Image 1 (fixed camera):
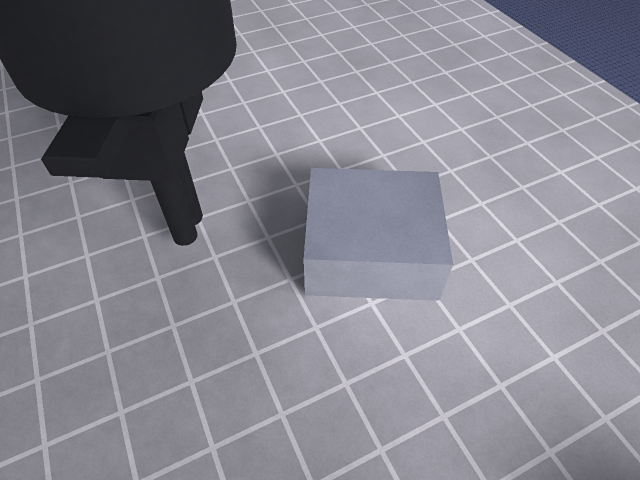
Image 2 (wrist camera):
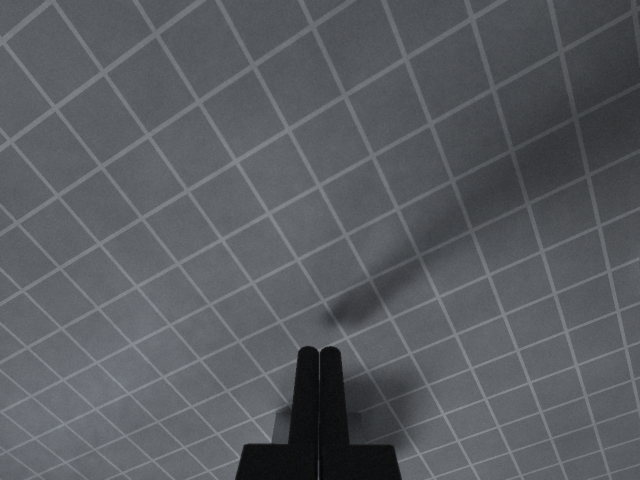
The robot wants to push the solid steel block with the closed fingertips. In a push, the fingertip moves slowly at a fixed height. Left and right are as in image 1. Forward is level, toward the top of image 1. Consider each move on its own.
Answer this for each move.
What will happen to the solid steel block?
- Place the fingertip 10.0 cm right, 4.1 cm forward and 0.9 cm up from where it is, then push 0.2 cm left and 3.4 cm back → It slides, and turns clockwise by about 25° (seen from above).
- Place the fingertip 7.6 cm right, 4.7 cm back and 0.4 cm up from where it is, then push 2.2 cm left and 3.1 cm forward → It slides, and turns clockwise by about 30° (seen from above).
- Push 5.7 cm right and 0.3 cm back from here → It slides along with almost no turn.
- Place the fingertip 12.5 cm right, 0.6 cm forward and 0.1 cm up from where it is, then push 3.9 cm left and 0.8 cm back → It slides along with almost no turn.
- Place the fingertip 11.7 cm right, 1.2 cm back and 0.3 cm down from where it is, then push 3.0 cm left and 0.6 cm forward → It slides along with almost no turn.
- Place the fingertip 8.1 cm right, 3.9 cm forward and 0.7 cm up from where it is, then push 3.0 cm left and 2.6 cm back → It slides, and turns counterclockwise by about 25° (seen from above).
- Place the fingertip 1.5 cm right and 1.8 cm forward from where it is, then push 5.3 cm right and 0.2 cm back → It slides, and turns clockwise by about 25° (seen from above).
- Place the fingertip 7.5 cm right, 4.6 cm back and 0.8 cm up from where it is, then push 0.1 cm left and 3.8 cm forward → It slides along with almost no turn.
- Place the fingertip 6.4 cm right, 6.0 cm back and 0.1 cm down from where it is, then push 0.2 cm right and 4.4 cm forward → It slides, and turns clockwise by about 15° (seen from above).
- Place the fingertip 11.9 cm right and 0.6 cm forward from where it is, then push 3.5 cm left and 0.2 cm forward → It slides, and turns counterclockwise by about 10° (seen from above).
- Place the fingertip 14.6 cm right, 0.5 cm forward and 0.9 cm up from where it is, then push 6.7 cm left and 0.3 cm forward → It slides, and turns counterclockwise by about 15° (seen from above).
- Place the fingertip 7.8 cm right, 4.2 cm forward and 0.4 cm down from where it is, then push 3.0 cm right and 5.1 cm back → It slides, and turns clockwise by about 45° (seen from above).
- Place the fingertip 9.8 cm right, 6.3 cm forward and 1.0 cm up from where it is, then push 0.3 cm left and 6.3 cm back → It slides, and turns clockwise by about 35° (seen from above).
